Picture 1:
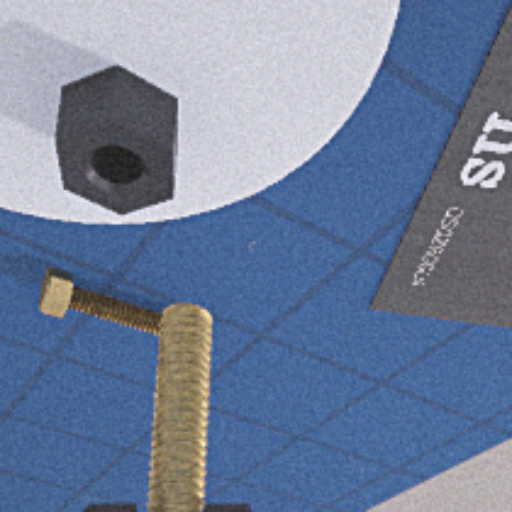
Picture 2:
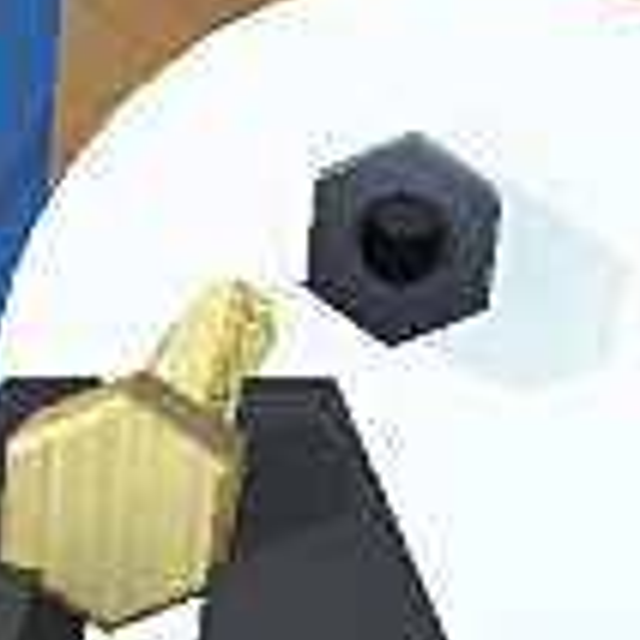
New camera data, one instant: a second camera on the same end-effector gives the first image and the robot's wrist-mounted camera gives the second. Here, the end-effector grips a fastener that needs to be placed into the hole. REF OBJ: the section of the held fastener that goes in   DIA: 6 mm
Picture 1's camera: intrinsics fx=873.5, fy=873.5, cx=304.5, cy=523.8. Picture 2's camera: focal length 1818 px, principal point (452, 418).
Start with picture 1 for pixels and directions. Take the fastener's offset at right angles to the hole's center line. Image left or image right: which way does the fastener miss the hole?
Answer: Image right

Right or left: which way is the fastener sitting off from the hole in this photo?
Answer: right

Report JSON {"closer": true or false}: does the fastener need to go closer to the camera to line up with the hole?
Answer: {"closer": false}

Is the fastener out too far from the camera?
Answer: No
